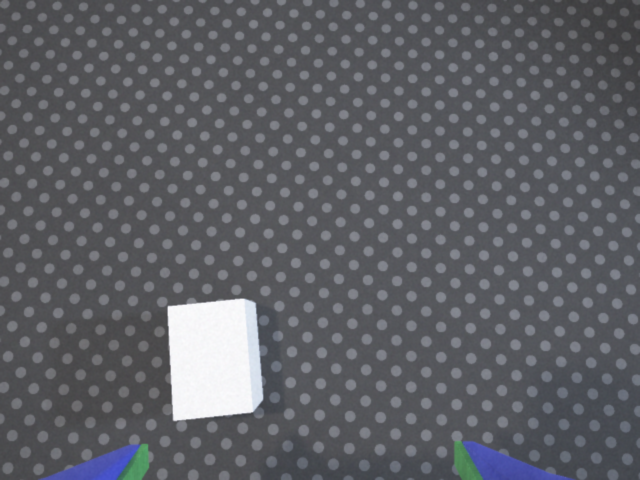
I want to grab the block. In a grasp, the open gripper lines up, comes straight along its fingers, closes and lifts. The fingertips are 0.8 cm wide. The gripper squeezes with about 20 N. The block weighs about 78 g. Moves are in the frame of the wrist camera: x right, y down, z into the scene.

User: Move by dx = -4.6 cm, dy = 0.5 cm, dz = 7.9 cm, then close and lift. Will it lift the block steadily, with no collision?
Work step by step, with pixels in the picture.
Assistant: Open fingertips: [106, 391] and [307, 389]
Their height above the table: 5.2 cm
Way in: clear.
Between the pads: nothing. They close 0.8 cm short of it.
Answer: No.
